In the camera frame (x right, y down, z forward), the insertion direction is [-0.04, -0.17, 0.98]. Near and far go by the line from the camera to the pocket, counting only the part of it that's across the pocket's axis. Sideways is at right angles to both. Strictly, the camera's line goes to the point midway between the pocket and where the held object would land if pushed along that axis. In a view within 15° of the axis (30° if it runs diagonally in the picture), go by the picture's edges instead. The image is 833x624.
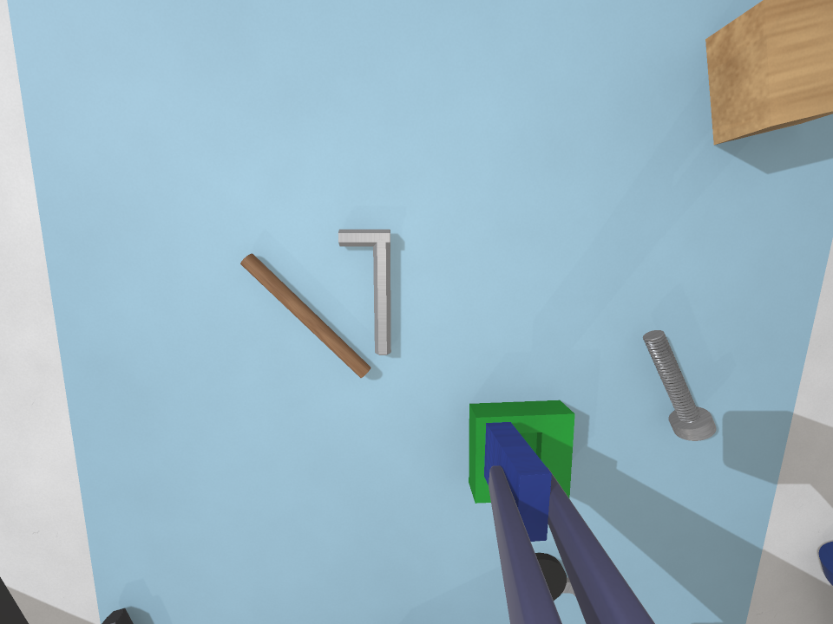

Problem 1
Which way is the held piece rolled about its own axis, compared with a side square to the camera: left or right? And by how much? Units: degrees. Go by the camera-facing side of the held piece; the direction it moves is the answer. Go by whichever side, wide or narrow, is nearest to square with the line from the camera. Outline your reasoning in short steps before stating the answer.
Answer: Across its leading end, its midline runs from [485, 450] to [509, 448]
Square to the camera, that would run from [486, 455] to [507, 442]
So it's rolled about 31° right
Final answer: right, 31°
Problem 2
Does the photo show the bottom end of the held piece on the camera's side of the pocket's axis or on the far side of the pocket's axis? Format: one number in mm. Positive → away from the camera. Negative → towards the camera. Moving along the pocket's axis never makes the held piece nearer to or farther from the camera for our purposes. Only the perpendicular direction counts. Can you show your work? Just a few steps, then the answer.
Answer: Leading end at [497, 449], pocket at [527, 459]
Gap along the axis ≈ 6.9 mm
Pushed straight in, it lands at [492, 440]
Its miss has a component of 34.1 px towards the camera
Scale that way ≈ 2.2 px/mm
Offset = 34.1 / 2.2 = 15.5 mm
Final answer: -15.5
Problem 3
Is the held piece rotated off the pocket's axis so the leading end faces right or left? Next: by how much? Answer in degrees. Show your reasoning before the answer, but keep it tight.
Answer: Leading end at [497, 449]
30 mm back along its center line: [529, 502]
If it were straight, that would be at [524, 503]
The difference has a component of 4.8 px right
At about 3.27 px/mm, that's 4.8 / 3.27 = 1.5 mm
Its rear end leans asin(1.5 / 30) = 3° that way, so its leading end points left
Final answer: left, 3°
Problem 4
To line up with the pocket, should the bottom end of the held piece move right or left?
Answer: right
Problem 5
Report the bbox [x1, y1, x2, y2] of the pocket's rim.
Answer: [513, 432, 542, 486]
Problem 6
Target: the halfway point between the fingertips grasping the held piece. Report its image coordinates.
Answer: [516, 473]
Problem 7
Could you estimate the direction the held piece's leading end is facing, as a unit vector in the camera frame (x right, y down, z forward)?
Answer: [-0.09, -0.17, 0.98]
